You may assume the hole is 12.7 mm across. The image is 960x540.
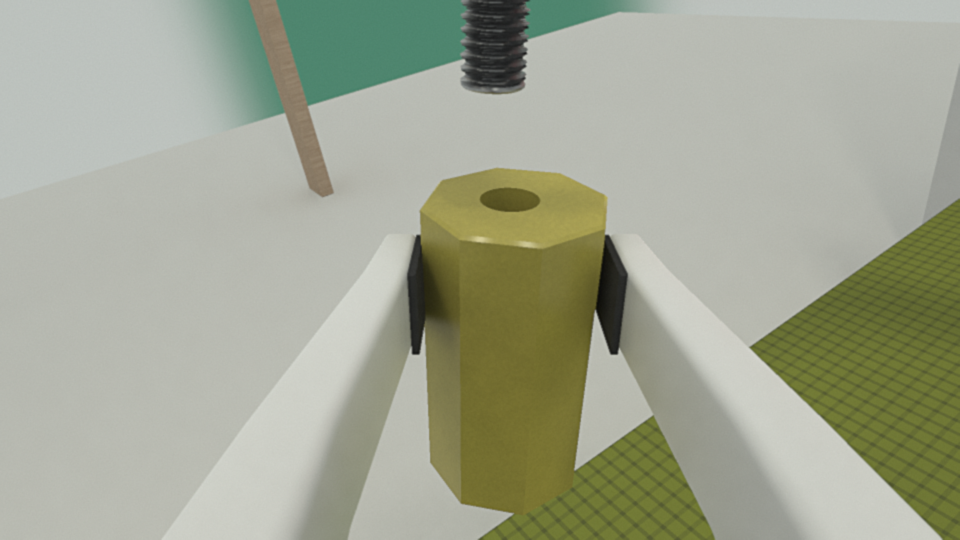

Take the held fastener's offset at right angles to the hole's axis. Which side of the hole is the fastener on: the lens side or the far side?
the lens side
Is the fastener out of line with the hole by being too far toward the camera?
Yes
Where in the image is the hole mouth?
(509, 199)
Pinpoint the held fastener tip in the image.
(492, 86)
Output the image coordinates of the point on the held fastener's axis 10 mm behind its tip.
(495, 26)
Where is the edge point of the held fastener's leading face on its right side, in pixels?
(525, 87)
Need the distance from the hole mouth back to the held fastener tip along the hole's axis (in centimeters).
2.5 cm
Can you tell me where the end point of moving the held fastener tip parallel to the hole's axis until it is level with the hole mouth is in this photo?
(490, 212)
